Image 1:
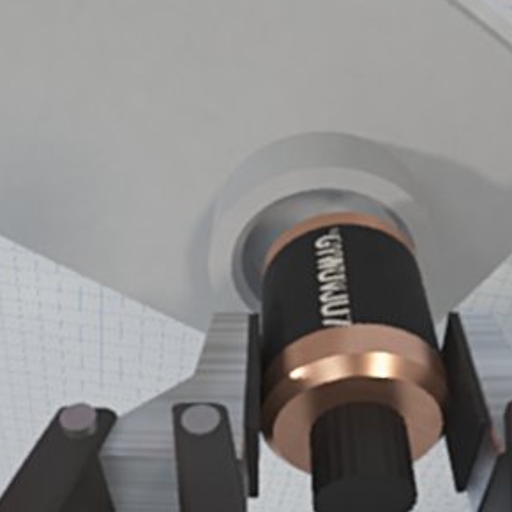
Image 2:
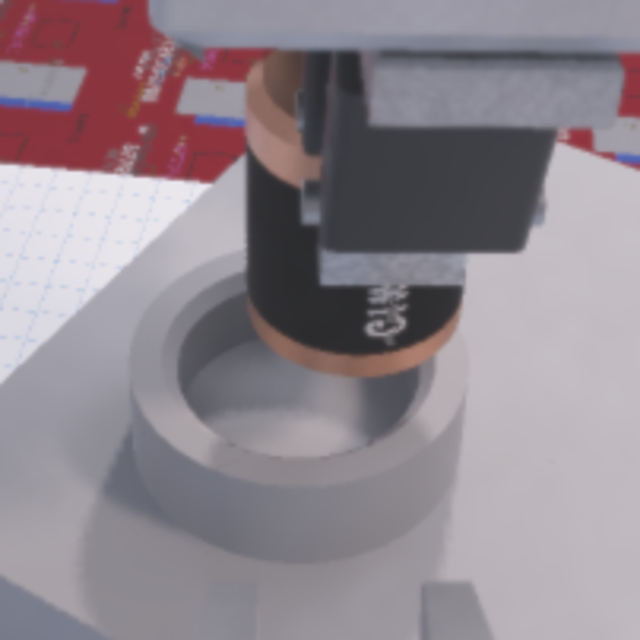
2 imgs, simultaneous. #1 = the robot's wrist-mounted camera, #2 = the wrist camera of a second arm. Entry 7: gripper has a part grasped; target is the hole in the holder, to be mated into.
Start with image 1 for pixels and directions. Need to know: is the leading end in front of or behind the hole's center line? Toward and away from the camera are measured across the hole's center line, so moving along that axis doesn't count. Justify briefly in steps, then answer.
Image 1: leading end at (339, 270), hole at (324, 268)
Image 2: leading end at (353, 310), hole at (298, 354)
Let g be the gap along the axis, d the offset away from image 1's camera, and s the offset to the right in image 1
s ≈ 2.9 mm
In image 1 it looks 0.6 mm out along the axis: 0.61 g + 0.79 d - 0.01 s = 0.6
In image 2 it looks 5.8 mm out along the axis: 0.71 g - 0.13 d - 0.69 s = 5.8
Solving: g = 9.8 mm, d = -6.7 mm
=> in front
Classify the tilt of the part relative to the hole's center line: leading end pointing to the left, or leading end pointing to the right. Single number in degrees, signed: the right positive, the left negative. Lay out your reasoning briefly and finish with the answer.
Leading end at (339, 270)
30 mm back along its center line: (354, 393)
If it were straight, that would be at (354, 393)
The difference has a component of 0.0 px to the right
At about 6.68 px/mm, that's 0.0 / 6.68 = 0.0 mm
Its tail end leans asin(0.0 / 30) = 0° that way
=> 0
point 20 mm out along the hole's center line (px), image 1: (330, 337)
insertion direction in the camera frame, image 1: [0.01, -0.65, 0.76]
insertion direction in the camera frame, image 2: [-0.02, 0.83, 0.56]
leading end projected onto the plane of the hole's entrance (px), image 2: (351, 363)
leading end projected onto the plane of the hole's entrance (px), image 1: (335, 239)
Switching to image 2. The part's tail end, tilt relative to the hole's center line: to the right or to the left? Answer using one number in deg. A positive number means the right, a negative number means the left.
0
